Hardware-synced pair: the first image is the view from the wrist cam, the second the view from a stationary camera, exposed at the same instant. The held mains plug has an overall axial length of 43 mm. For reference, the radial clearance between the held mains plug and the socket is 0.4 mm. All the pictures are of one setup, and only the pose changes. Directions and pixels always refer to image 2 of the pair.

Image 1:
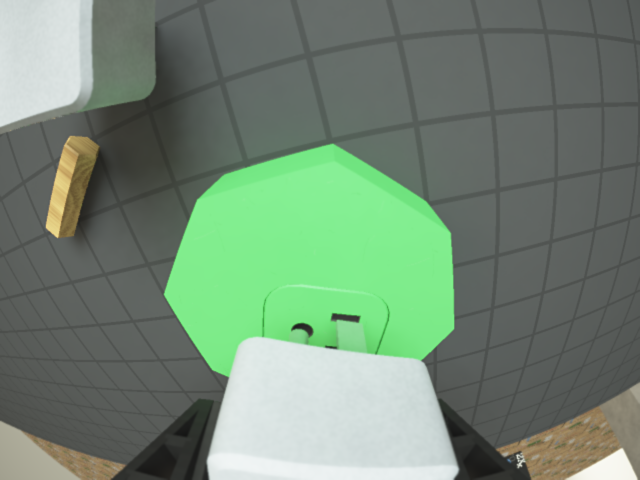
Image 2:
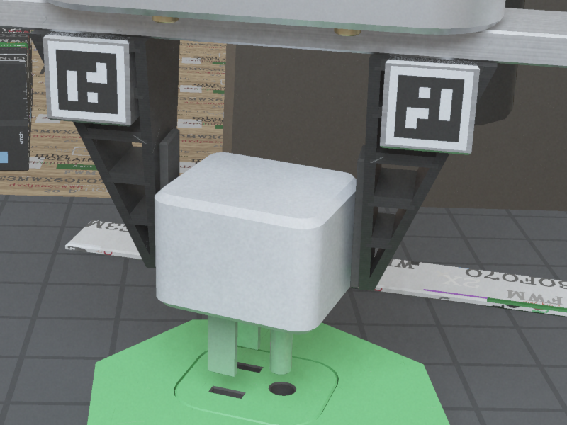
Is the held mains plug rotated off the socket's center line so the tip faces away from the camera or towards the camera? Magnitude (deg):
Away, 2 degrees

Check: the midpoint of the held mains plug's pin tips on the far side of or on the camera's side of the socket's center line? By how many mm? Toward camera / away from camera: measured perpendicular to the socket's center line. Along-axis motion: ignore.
Camera's side, 5 mm

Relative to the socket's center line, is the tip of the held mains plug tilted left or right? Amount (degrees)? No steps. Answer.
Right, 2 degrees

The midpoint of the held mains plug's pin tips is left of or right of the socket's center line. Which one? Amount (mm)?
Left, 1 mm
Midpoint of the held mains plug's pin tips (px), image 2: (255, 364)
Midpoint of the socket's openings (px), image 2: (257, 383)
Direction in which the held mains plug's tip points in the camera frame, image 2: [-0.03, 0.92, 0.39]

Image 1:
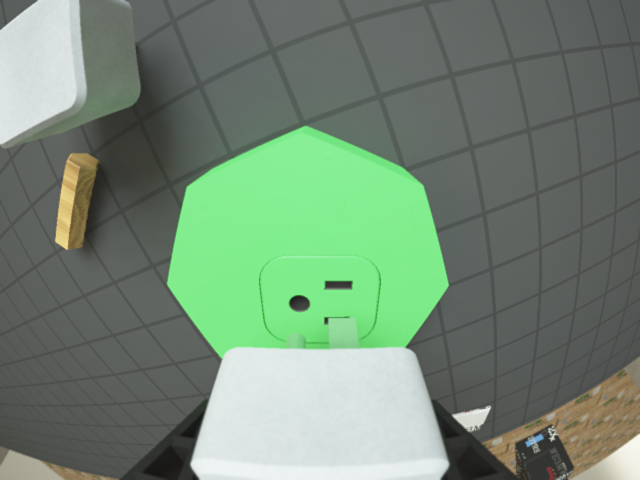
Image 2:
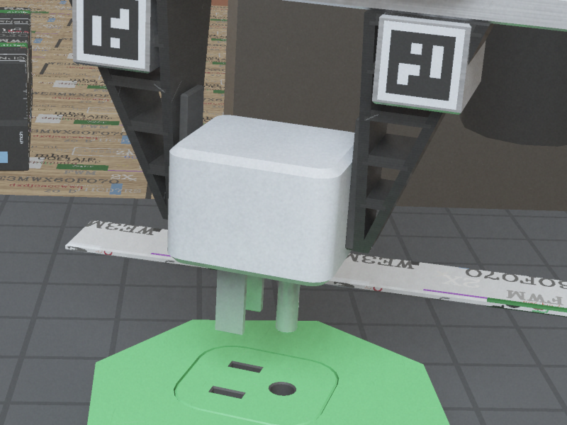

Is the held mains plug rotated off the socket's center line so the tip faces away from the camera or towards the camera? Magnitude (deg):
0 degrees

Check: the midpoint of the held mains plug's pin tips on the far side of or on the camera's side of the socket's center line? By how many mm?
0 mm

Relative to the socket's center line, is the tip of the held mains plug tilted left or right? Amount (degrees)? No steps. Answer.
0 degrees

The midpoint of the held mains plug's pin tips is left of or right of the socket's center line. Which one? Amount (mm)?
0 mm
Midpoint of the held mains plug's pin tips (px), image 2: (261, 324)
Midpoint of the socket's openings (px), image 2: (257, 383)
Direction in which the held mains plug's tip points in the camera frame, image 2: [-0.06, 0.93, 0.35]

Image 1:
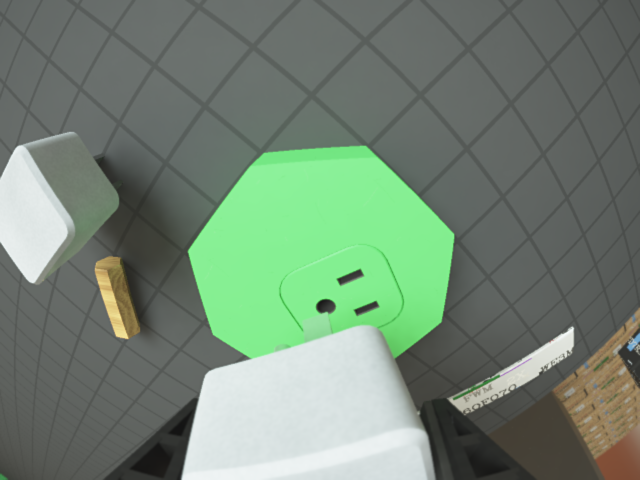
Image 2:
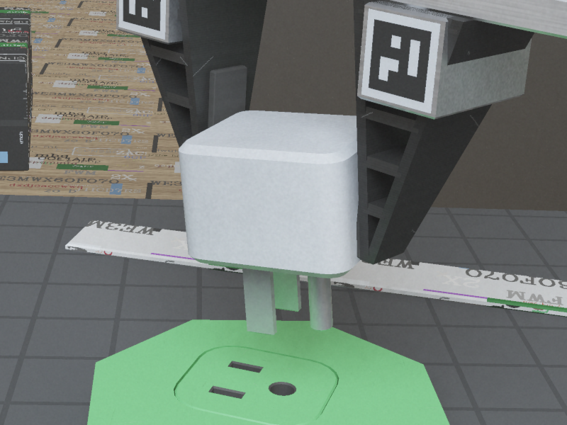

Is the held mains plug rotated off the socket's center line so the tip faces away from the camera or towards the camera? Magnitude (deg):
Towards, 1 degree

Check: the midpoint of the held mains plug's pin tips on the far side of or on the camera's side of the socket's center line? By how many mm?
Camera's side, 8 mm

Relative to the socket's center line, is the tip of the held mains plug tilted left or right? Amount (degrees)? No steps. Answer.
Right, 7 degrees

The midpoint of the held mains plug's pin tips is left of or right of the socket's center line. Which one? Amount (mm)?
Right, 8 mm
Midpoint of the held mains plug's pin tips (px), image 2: (296, 324)
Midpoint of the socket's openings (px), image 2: (257, 383)
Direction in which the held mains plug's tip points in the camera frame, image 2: [0.06, 0.94, 0.33]
